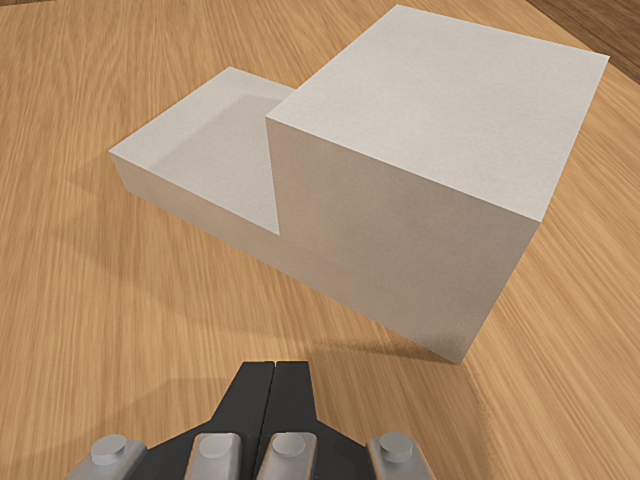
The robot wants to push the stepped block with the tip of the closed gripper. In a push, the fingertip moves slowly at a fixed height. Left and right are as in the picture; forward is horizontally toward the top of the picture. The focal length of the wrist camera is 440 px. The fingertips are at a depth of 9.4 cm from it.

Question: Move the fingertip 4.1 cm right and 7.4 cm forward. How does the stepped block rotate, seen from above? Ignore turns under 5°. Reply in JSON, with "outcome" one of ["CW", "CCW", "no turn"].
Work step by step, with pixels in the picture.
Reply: The push goes from [276, 397] to [419, 166].
In the picture, it goes mostly up.
The center of mass is at [368, 170]. Projected to the push's height, it's at [365, 200].
The push's line passes right of the center of mass.
Pushing up, right of the center of mass, turns it counterclockwise.
Answer: {"outcome": "CCW"}

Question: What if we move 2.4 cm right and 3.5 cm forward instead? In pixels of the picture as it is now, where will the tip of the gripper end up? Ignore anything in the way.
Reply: [375, 264]
